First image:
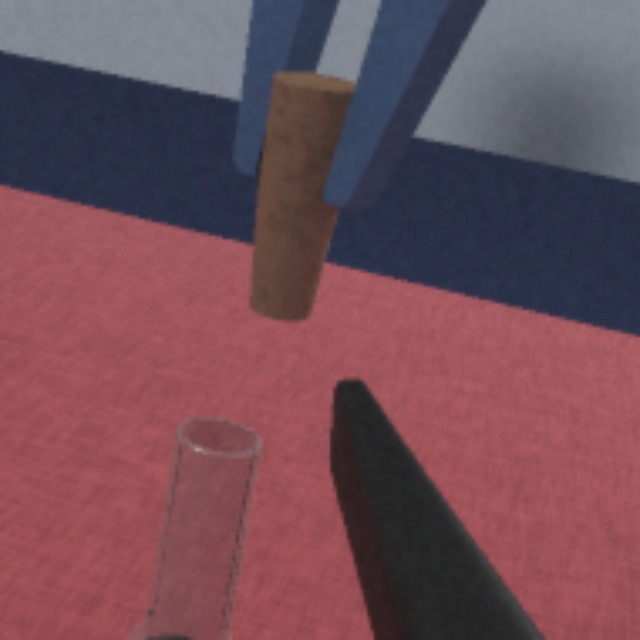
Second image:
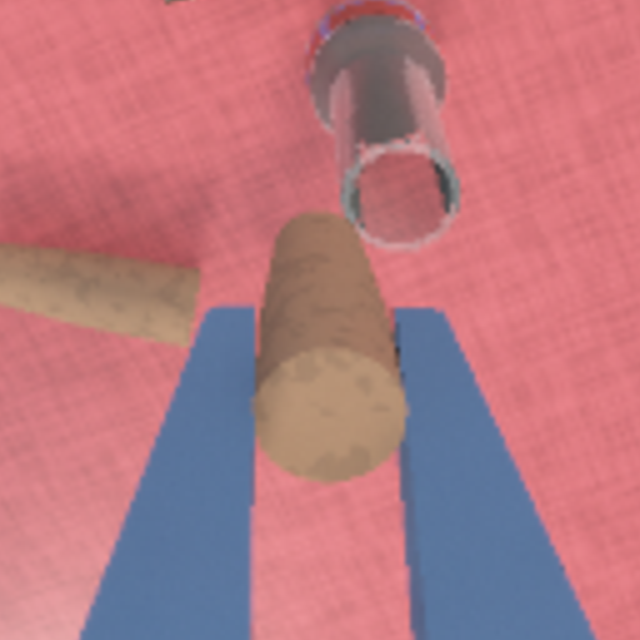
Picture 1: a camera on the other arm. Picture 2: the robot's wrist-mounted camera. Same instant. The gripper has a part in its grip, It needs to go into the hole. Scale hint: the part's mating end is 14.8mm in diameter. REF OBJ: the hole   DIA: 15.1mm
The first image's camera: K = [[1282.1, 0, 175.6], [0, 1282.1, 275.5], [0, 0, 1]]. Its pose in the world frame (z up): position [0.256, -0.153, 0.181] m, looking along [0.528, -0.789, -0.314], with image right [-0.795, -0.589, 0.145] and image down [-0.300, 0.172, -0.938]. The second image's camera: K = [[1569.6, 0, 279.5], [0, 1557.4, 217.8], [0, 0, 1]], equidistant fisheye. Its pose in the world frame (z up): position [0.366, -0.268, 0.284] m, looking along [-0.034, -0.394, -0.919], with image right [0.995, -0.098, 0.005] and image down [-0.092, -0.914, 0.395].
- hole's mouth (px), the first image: (219, 435)
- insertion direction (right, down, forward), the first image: [-0.15, 0.94, 0.31]
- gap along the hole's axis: 33 mm
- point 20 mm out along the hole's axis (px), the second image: (412, 253)
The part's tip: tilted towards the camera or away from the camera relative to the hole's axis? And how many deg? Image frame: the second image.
away, 1°
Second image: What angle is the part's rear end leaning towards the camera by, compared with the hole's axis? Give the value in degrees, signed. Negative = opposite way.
+1
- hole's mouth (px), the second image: (401, 197)
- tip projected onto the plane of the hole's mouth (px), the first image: (250, 470)
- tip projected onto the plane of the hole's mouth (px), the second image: (312, 158)
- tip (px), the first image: (280, 309)
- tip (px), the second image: (318, 252)
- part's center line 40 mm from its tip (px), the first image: (315, 97)
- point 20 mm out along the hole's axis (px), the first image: (235, 344)
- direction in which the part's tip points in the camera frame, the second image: [-0.01, -0.37, 0.93]
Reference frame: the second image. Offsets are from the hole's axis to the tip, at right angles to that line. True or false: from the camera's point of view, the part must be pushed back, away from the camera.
True
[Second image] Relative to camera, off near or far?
Near
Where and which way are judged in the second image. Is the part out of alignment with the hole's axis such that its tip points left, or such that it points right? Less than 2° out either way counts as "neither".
neither
